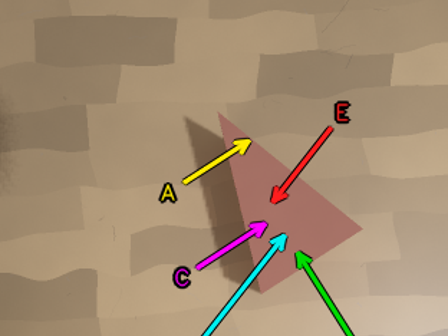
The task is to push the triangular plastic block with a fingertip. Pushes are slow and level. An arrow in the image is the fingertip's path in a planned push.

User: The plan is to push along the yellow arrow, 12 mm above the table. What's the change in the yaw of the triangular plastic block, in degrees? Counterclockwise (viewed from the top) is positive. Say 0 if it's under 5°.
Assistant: -31
